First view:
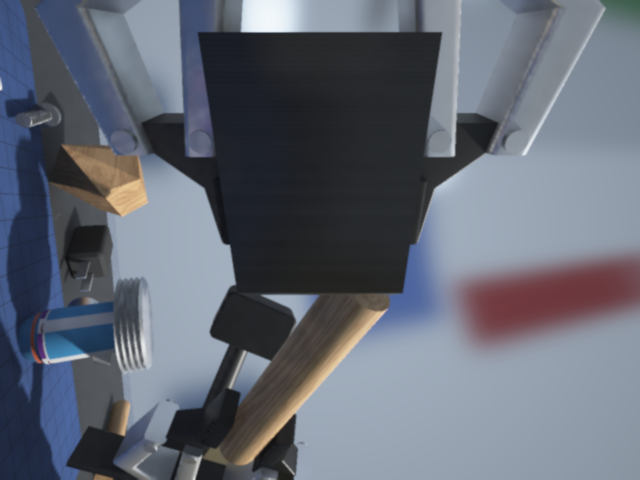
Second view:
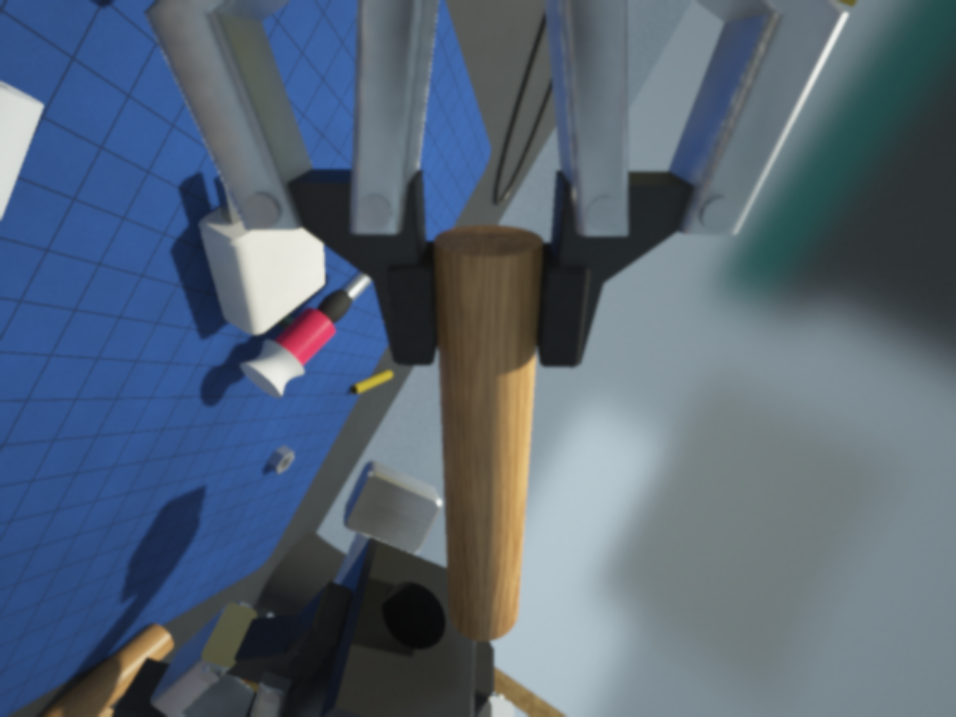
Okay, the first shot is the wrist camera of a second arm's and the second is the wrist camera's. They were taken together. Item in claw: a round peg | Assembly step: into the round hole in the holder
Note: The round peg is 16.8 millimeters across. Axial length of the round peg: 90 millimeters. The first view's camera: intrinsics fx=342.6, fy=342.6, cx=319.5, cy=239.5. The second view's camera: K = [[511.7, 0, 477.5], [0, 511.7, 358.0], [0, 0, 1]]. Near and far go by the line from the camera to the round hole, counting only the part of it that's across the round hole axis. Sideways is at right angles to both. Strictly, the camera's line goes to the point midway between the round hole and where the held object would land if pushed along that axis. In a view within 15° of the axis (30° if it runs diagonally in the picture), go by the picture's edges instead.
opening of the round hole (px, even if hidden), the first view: (314, 252)
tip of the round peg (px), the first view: (363, 286)
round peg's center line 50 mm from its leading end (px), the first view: (283, 386)
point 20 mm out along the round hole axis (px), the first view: (314, 313)
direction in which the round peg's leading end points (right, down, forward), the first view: [0.48, -0.74, -0.47]
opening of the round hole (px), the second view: (414, 613)
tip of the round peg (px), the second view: (483, 607)
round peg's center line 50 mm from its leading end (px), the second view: (485, 443)
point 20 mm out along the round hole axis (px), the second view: (452, 563)
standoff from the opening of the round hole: 10.7 mm
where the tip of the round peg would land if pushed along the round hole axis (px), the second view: (462, 632)
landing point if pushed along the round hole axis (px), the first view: (366, 252)
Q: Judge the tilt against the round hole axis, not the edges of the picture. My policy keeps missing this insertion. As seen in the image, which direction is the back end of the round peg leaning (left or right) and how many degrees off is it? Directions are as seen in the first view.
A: Left, 29 degrees
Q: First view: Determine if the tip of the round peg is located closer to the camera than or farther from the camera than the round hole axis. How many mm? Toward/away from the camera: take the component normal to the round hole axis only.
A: farther, 1.0 mm
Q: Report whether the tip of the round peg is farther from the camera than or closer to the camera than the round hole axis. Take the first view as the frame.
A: farther
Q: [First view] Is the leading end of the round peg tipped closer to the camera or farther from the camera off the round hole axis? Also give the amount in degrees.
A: closer, 1°
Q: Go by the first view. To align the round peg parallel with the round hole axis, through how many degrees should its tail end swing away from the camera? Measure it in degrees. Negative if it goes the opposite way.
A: -1
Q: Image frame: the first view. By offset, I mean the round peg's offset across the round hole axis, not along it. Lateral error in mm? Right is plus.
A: 13.2 mm
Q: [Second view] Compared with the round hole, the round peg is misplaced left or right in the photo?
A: Right
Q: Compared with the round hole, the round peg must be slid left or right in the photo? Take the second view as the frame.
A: Left
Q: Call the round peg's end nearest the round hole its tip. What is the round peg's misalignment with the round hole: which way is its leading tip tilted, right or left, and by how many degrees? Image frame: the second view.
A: Right, 24 degrees
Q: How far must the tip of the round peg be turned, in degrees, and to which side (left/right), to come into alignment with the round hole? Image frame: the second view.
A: 24 degrees, left
